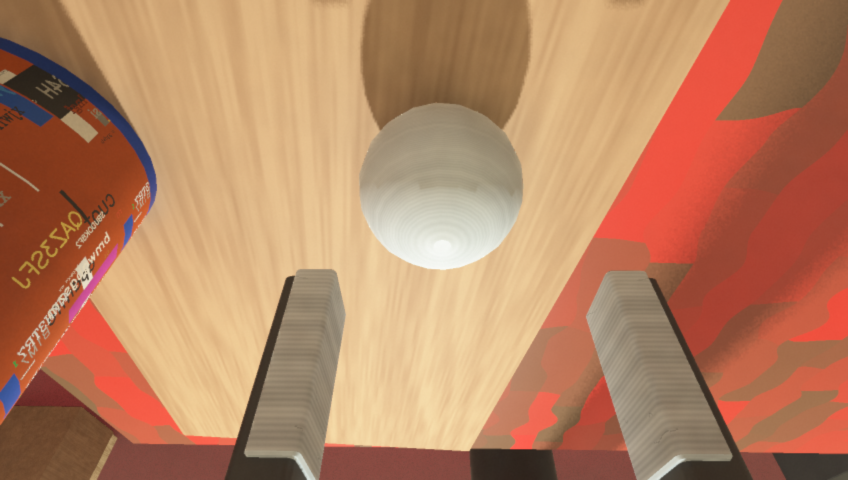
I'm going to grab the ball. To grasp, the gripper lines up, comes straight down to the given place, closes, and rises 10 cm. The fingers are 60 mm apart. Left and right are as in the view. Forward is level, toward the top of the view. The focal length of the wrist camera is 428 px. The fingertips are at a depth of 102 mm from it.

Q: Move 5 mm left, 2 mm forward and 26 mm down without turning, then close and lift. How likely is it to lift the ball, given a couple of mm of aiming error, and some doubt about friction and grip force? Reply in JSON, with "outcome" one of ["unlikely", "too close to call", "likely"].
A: {"outcome": "too close to call"}

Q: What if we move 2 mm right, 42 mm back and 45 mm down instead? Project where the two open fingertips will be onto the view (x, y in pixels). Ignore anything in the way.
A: (378, 267) and (535, 268)

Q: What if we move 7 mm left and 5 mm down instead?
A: (317, 275) and (560, 276)

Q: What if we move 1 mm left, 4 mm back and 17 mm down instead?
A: (348, 252) and (569, 253)

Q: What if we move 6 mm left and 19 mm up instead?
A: (299, 368) and (591, 370)
